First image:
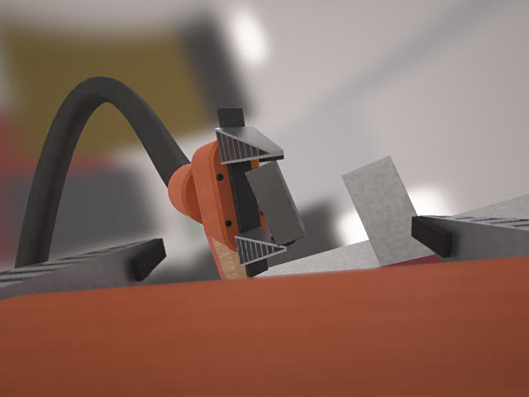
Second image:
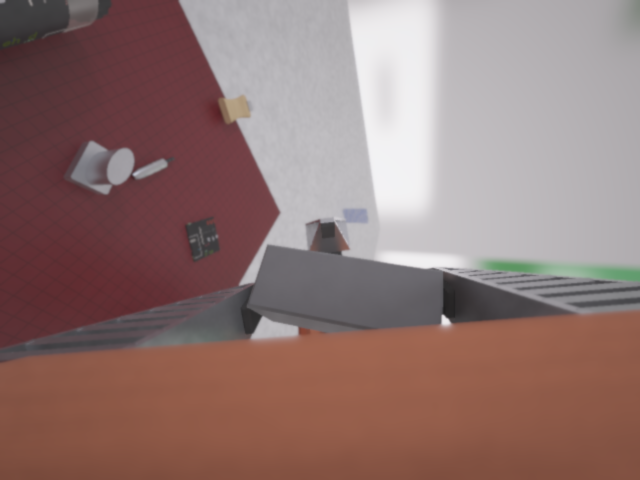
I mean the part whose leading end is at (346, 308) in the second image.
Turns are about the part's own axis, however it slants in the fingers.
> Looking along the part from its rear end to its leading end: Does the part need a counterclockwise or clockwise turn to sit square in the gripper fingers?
Counterclockwise

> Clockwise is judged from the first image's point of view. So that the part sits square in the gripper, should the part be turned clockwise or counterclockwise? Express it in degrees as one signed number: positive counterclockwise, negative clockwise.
-15
